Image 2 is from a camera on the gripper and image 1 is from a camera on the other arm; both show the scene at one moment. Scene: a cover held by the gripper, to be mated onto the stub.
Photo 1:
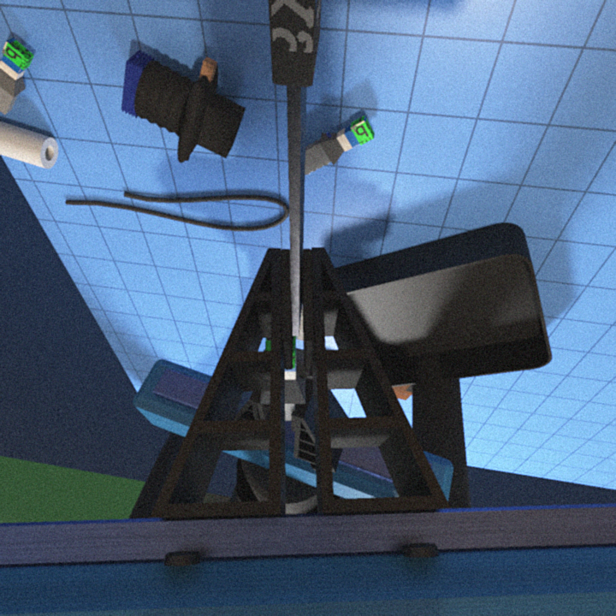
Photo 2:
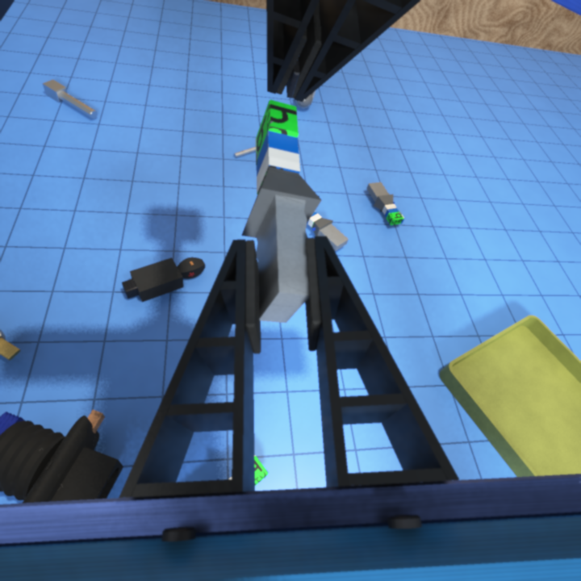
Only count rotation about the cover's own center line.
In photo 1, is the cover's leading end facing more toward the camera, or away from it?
toward
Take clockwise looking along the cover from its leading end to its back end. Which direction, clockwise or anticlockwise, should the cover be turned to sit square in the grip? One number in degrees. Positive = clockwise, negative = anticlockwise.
20
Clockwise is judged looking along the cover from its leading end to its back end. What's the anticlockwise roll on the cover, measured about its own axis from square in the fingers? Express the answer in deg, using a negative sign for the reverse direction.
20
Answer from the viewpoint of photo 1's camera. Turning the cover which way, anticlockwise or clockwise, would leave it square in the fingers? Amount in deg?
clockwise, 20 deg
